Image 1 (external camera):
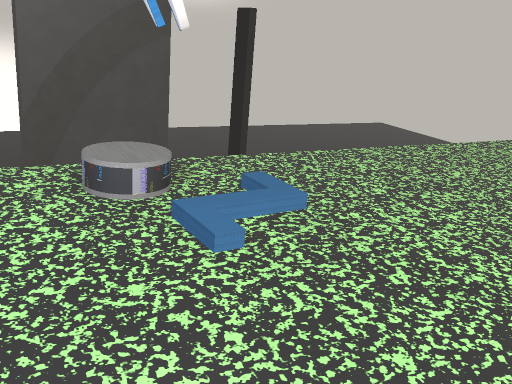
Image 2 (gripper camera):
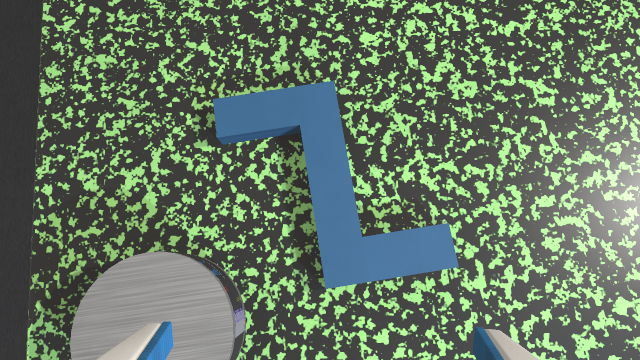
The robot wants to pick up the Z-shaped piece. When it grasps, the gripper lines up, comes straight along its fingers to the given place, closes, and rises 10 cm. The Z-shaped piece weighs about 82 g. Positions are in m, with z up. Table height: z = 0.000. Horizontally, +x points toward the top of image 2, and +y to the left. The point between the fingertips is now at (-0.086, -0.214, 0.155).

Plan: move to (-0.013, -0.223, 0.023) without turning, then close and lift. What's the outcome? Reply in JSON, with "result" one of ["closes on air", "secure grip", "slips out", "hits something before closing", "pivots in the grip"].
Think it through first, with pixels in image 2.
Open fingertips: (277, 168) and (398, 170)
Their height above the table: 0.023 m
Way in: clear.
Between the pads: nothing. They close 0.007 m short of it.
Answer: {"result": "closes on air"}
